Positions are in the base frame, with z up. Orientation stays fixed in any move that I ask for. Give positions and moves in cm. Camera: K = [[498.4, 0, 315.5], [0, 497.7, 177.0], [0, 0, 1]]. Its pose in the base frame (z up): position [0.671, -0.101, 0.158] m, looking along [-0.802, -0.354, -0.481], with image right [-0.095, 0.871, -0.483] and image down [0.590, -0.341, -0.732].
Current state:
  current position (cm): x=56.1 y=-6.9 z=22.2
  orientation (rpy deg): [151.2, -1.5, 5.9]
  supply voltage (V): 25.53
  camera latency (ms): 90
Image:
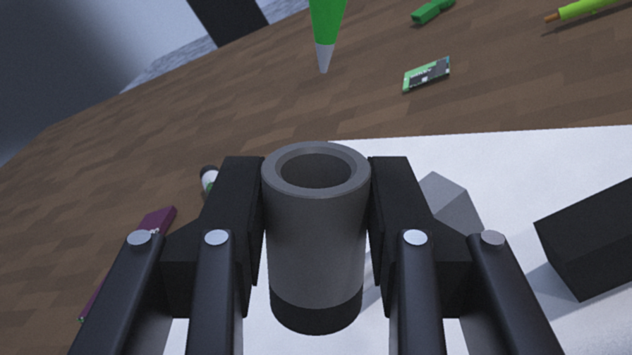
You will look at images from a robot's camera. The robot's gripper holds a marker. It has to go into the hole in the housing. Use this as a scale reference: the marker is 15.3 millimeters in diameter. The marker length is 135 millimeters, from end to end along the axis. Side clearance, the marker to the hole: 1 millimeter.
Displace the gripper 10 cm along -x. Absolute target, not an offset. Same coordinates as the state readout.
x=46.1 y=-6.9 z=22.2
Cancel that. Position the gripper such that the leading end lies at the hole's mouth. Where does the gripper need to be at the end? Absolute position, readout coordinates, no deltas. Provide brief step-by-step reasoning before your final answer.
Now at x=56.1 y=-6.9 z=22.2
Move by x=0.8 y=-1.1 z=-1.8
x: 56.1 + 0.8 = 56.9
y: -6.9 - 1.1 = -8.0
z: 22.2 - 1.8 = 20.4
Answer: x=56.9 y=-8.0 z=20.4
